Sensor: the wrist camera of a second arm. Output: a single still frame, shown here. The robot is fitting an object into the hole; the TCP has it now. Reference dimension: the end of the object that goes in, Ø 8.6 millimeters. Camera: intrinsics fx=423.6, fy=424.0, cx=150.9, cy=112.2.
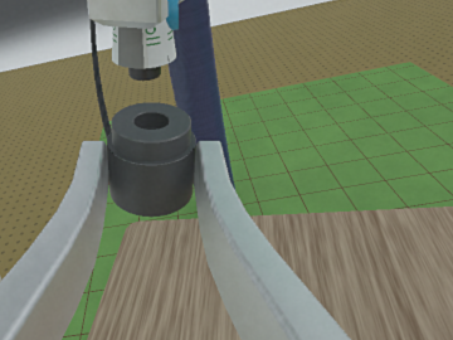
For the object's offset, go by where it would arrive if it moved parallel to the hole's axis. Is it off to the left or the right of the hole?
left

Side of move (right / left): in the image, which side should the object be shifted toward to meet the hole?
Right

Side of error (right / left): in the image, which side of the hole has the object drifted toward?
Left

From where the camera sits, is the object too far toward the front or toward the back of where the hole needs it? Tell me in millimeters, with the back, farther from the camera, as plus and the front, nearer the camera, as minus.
+1 mm

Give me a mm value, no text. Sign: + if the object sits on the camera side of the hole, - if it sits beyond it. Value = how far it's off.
-1
